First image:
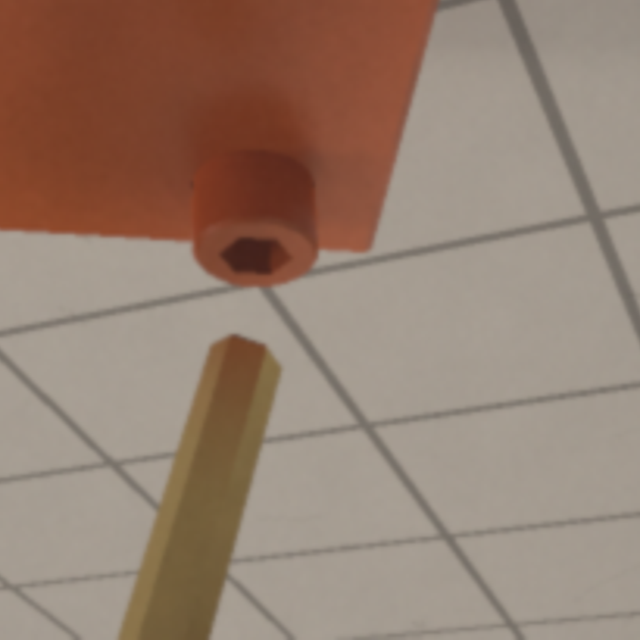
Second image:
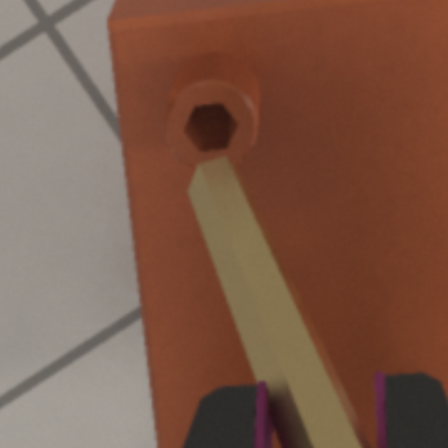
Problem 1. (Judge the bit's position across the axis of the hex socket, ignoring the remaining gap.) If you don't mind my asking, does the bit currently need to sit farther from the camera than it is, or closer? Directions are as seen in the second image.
closer

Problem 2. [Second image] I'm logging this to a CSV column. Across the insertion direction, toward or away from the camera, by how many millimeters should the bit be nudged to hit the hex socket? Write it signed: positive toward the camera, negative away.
1

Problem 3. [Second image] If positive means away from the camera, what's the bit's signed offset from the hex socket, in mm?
+1 mm

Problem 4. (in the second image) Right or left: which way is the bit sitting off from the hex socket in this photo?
right

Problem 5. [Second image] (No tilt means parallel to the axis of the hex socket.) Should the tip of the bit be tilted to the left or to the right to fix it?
The tip should be tilted to the right.

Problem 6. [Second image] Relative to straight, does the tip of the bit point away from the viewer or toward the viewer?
away

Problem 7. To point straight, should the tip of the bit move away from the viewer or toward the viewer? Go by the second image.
toward
